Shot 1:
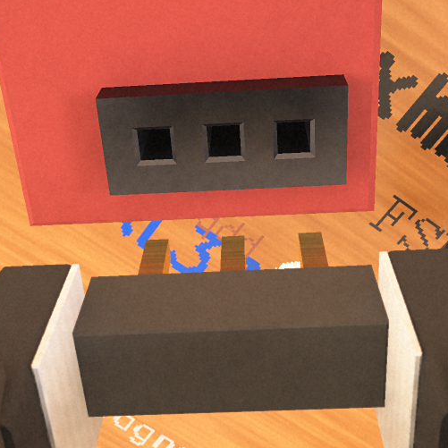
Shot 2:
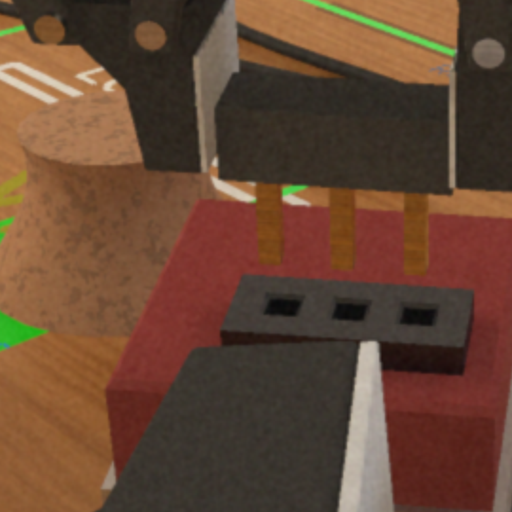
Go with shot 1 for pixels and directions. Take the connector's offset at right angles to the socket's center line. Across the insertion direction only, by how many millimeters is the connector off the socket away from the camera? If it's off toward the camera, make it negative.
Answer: +11 mm
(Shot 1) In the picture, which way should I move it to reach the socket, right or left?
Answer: left
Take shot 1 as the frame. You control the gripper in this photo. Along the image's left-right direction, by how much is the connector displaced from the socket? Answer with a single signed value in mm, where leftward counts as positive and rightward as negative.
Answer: -2 mm
